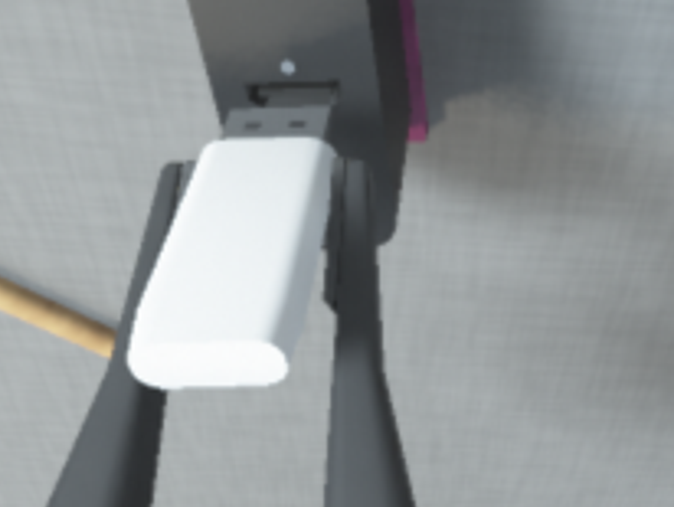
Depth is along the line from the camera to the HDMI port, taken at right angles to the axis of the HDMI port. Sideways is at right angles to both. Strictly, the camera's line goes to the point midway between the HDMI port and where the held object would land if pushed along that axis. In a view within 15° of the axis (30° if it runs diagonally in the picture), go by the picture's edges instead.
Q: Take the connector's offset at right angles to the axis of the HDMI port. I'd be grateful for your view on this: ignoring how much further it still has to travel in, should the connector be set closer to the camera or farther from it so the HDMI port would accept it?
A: farther

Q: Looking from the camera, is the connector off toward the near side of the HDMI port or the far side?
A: Near side
